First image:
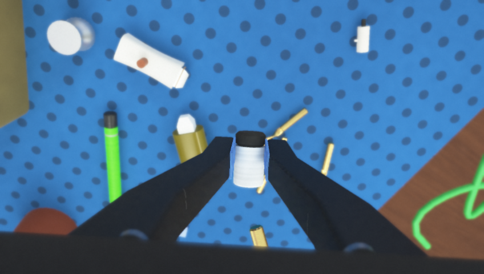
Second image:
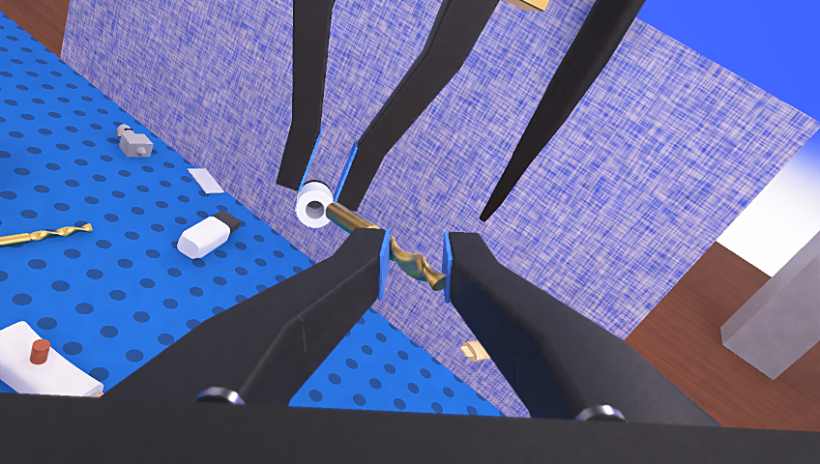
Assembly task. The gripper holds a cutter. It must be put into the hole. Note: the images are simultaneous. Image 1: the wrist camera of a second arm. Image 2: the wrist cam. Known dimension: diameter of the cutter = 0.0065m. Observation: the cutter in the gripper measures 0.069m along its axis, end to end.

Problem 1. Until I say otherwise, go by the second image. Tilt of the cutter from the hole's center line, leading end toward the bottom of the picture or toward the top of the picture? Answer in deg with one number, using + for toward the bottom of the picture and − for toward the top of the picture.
-2
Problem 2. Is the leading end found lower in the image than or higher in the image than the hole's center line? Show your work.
Leading end at (333, 211), hole at (315, 209)
Gap along the axis ≈ 18.8 mm
Pushed straight in, it lands at (331, 199)
Its miss has a component of 9.9 px toward the top of the picture
Scale that way ≈ 2.64 px/mm
Offset = 9.9 / 2.64 = 3.8 mm
=> higher
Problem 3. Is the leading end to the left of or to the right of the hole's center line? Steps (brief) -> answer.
Leading end at (333, 211), hole at (315, 209)
Gap along the axis ≈ 18.8 mm
Pushed straight in, it lands at (331, 199)
Its miss has a component of 17.2 px right
Scale that way ≈ 2.74 px/mm
Offset = 17.2 / 2.74 = 6.3 mm
=> right
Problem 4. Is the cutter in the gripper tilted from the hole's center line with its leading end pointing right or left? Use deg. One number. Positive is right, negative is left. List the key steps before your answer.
Leading end at (333, 211)
50 mm back along its center line: (404, 257)
If it were straight, that would be at (340, 257)
The difference has a component of 65.1 px right
At about 3.91 px/mm, that's 65.1 / 3.91 = 16.6 mm
Its rear end leans asin(16.6 / 50) = 19° that way, so its leading end points left
=> -19
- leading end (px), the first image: (255, 226)
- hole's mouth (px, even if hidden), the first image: (248, 183)
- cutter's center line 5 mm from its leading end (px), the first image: (258, 237)
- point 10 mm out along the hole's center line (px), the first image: (247, 204)
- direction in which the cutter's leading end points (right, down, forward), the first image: [-0.28, -0.96, -0.01]
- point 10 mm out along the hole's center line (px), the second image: (315, 216)
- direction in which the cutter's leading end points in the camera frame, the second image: [-0.49, -0.27, 0.83]
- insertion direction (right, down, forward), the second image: [-0.17, -0.27, 0.95]
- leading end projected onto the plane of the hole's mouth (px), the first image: (257, 187)
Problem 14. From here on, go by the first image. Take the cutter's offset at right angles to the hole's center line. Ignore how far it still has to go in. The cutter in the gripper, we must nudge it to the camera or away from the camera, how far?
Away from the camera, 5.8 mm.
